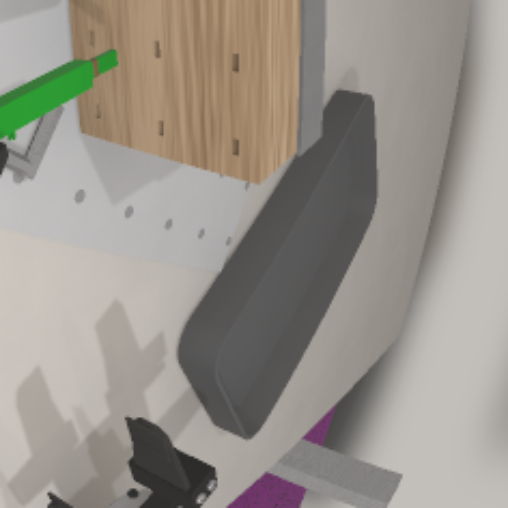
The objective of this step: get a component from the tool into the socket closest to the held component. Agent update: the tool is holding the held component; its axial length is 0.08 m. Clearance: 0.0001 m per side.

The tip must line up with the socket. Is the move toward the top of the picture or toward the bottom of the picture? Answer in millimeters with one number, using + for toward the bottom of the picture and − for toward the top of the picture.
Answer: +2.5

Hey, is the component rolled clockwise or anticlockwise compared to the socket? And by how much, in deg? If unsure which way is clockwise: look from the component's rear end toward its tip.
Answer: Hard to tell from this view: somewhere between 14° clockwise and 27° anticlockwise. I'd look again from closer, or from another side.

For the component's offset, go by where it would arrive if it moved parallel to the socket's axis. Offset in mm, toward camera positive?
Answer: -6.4 mm

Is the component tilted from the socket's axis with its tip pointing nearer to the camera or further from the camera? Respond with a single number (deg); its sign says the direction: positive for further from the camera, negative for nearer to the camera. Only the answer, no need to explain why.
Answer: +3

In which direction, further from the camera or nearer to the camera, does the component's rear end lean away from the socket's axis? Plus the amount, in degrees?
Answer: 3° nearer

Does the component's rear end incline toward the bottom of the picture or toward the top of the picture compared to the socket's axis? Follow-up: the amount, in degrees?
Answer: 5° down

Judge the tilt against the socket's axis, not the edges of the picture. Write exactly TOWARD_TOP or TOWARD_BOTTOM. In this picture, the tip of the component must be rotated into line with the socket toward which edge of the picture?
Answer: TOWARD_BOTTOM

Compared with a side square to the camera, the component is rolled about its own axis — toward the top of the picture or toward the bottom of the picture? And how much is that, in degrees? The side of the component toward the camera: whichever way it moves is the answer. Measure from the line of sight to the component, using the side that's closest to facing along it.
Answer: Hard to tell from this view: probably between 14° down and 55° down. A closer look or another angle would help.
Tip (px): (114, 56)
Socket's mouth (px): (156, 49)
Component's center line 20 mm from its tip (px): (69, 81)
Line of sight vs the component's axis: 43°
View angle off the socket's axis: 41°
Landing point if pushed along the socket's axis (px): (138, 47)
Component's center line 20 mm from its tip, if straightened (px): (64, 76)
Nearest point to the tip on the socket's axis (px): (133, 59)
